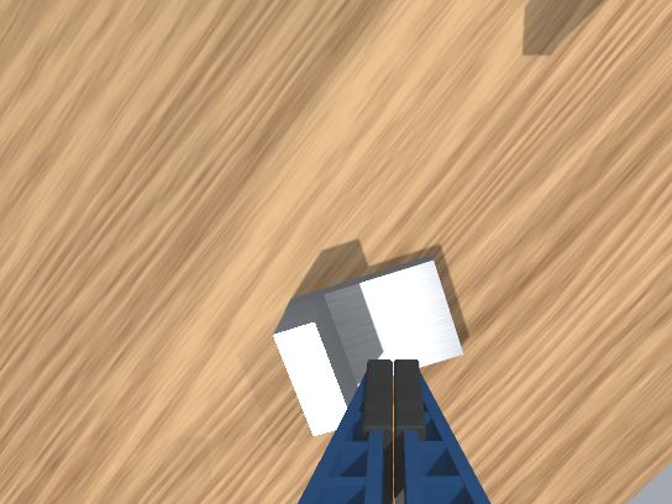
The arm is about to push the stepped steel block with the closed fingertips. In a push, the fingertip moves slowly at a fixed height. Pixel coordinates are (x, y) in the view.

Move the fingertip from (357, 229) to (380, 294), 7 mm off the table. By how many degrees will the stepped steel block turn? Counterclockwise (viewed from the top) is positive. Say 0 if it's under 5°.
-22
